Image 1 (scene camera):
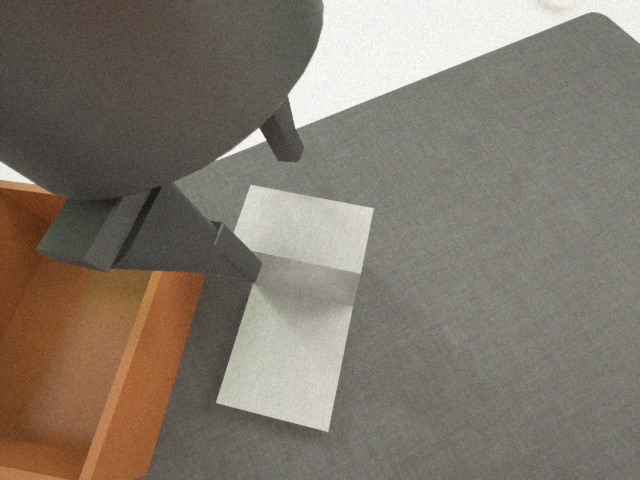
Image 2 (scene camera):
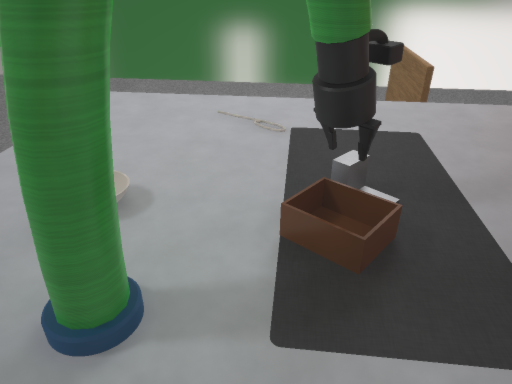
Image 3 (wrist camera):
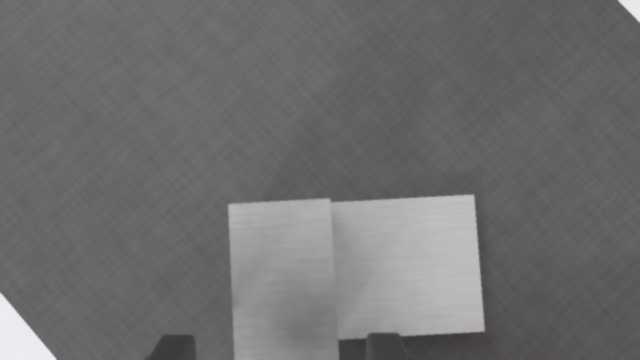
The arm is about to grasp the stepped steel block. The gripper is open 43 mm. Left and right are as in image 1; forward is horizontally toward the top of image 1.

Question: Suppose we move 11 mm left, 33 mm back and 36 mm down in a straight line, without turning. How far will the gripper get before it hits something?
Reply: About 13 mm
